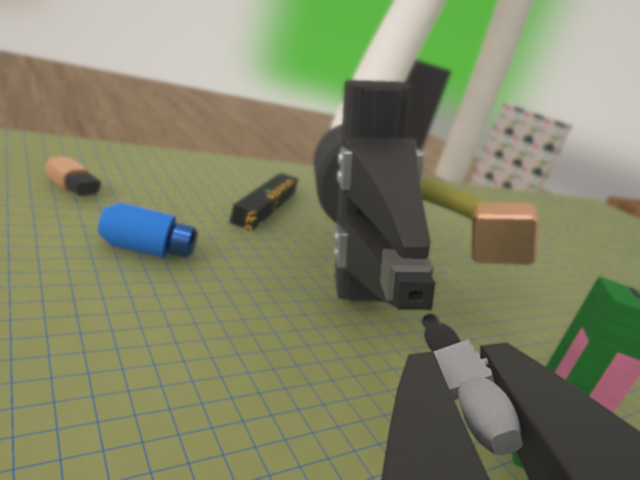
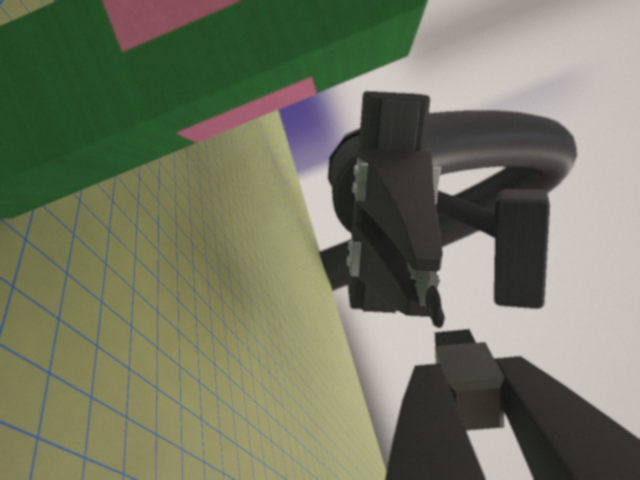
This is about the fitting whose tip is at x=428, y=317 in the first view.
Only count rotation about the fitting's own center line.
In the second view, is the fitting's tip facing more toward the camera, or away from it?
toward

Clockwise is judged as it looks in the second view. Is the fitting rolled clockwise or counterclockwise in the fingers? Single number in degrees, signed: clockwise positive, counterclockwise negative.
11

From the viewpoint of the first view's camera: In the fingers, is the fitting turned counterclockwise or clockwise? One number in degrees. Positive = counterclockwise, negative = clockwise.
11

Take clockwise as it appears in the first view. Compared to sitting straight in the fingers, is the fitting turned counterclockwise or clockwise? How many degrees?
counterclockwise, 11 degrees
